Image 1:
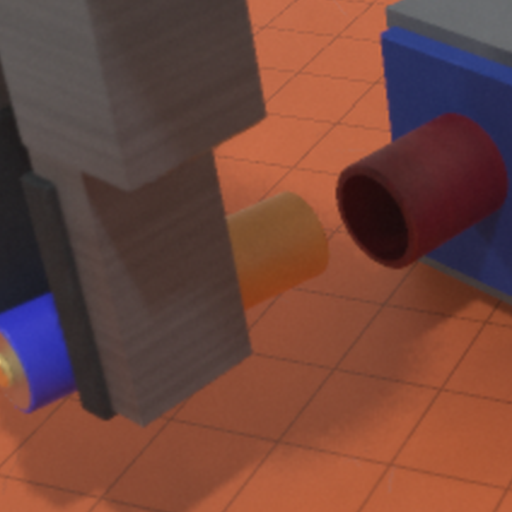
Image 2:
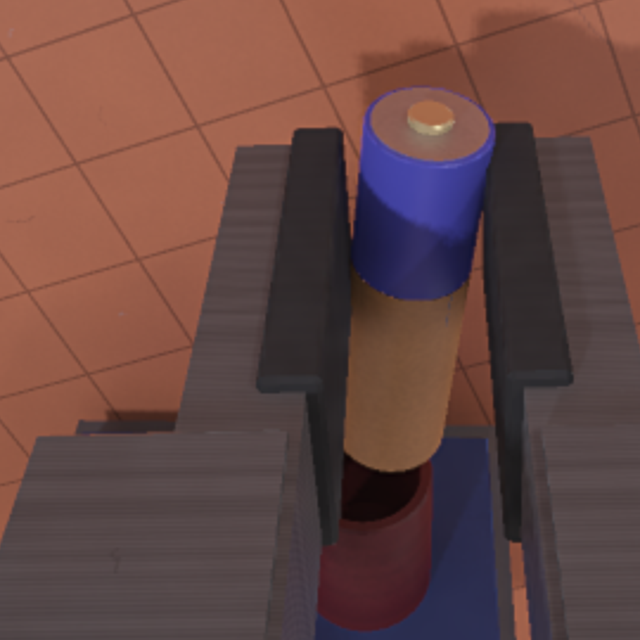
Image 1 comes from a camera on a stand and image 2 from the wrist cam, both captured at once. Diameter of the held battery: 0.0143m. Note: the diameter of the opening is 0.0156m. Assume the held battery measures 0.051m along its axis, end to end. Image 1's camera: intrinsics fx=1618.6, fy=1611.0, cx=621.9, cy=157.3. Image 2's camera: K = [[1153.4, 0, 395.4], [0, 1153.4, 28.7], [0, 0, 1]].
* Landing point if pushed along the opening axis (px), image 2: (388, 485)
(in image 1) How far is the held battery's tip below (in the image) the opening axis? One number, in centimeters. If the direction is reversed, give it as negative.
-0.37
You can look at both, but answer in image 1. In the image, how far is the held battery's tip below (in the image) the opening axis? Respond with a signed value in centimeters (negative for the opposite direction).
-0.37
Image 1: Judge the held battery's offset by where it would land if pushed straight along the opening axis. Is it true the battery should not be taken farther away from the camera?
Yes
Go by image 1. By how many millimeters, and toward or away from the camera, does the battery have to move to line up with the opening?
1.4 mm toward the camera.
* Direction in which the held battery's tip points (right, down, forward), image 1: [0.70, -0.35, 0.62]
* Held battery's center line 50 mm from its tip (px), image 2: (429, 122)
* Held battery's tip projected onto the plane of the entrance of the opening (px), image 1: (358, 200)
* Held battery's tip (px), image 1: (303, 232)
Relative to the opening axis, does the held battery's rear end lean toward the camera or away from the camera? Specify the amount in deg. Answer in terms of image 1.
Away, 3°
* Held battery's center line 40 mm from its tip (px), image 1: (71, 338)
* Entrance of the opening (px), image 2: (364, 472)
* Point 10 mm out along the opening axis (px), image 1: (328, 245)
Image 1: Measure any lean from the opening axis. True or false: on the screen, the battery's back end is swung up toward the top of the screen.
True
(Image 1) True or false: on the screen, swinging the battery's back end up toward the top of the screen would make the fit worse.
True
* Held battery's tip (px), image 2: (388, 426)
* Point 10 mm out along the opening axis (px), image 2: (363, 422)
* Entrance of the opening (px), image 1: (374, 218)
